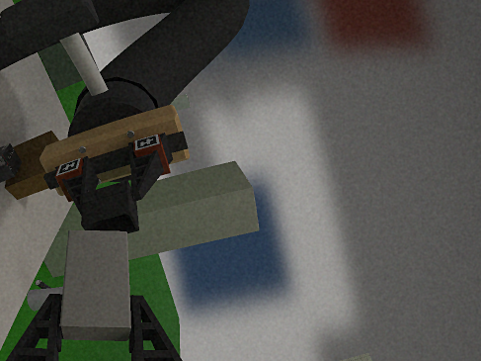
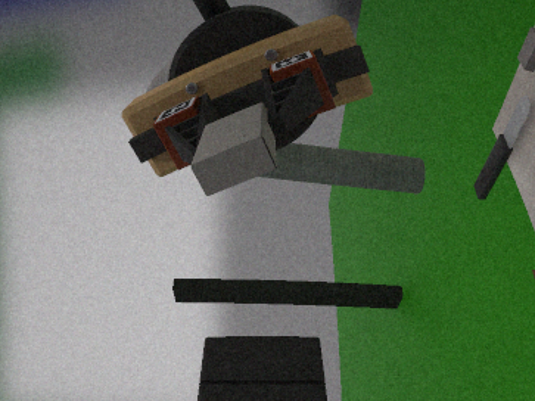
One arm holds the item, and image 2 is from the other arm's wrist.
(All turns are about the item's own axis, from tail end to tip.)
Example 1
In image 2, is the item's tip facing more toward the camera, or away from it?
toward
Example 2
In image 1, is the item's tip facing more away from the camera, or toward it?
away
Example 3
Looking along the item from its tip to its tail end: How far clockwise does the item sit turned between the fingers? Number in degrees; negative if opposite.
0
